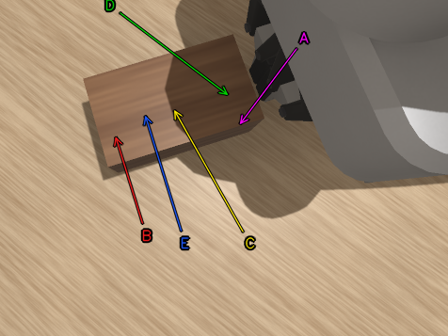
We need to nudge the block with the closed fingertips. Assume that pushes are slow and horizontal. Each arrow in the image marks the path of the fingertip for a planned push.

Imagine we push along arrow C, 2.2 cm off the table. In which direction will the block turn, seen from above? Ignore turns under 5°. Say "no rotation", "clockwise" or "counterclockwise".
no rotation
